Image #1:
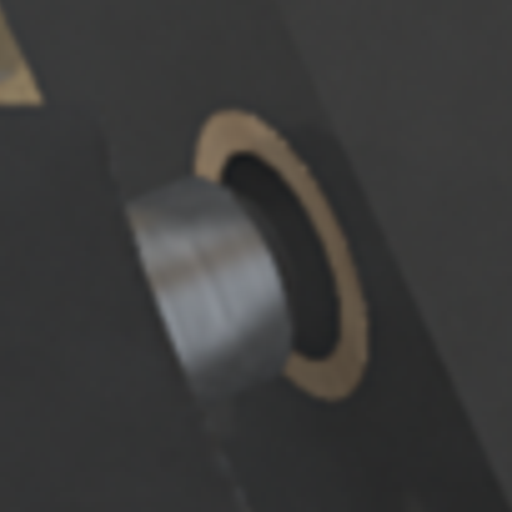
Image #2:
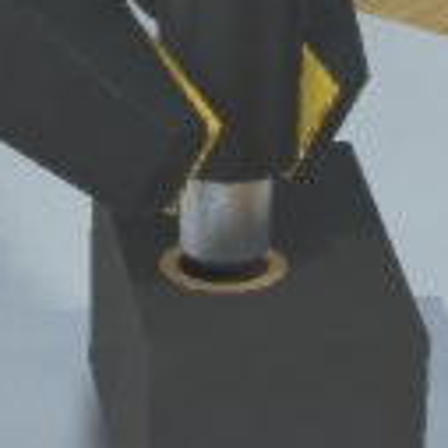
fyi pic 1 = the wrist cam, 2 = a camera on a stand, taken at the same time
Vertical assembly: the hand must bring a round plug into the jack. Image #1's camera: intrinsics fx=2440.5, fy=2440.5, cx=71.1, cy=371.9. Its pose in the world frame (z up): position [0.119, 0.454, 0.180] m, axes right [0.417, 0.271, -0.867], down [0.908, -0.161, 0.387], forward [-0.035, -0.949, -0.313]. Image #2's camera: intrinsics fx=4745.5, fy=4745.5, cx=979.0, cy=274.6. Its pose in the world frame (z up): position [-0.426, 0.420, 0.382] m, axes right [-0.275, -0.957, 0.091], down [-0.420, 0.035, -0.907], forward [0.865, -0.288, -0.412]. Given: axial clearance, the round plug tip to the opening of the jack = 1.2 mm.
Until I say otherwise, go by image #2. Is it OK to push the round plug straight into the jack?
Yes. It's lined up and straight, so push it straight in.
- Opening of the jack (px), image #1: (278, 256)
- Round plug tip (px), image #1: (258, 265)
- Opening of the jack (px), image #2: (223, 264)
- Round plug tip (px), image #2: (223, 256)
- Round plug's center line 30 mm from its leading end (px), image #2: (230, 34)
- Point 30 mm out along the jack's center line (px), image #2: (229, 42)
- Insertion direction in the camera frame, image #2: [-0.09, 0.91, 0.41]
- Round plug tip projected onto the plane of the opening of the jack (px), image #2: (223, 264)
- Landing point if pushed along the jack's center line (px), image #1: (278, 256)
